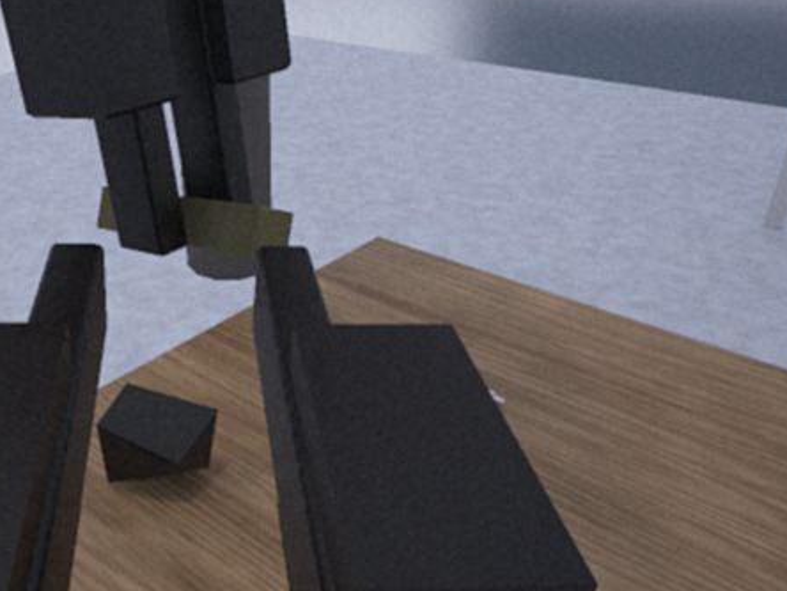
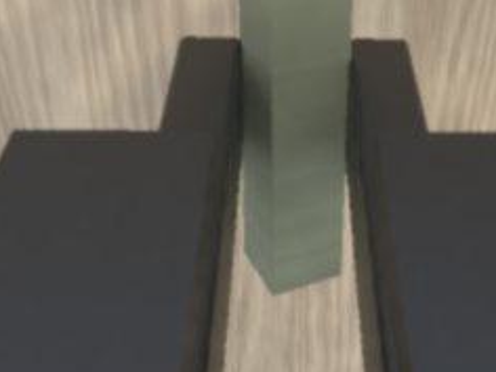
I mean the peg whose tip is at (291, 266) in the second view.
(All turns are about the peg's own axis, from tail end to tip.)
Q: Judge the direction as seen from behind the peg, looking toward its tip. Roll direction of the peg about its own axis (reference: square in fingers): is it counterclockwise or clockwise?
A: counterclockwise
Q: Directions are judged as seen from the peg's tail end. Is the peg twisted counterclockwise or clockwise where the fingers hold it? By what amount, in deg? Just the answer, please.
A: 24° counterclockwise
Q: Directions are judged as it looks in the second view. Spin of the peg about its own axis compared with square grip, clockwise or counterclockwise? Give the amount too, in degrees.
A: 24° counterclockwise
